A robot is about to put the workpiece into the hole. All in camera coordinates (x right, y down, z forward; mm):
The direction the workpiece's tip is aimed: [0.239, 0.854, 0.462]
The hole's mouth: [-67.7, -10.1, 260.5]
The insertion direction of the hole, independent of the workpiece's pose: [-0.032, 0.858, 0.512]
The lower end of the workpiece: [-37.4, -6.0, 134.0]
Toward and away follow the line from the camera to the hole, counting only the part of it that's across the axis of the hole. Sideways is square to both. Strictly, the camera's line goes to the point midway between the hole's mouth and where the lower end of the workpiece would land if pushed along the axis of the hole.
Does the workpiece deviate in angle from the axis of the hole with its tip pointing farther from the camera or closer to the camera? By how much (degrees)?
closer, 7°

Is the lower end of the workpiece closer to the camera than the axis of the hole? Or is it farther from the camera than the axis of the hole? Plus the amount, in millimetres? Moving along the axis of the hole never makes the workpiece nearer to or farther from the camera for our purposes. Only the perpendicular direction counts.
closer, 114.3 mm

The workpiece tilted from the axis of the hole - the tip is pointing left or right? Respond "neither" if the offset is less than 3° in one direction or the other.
right
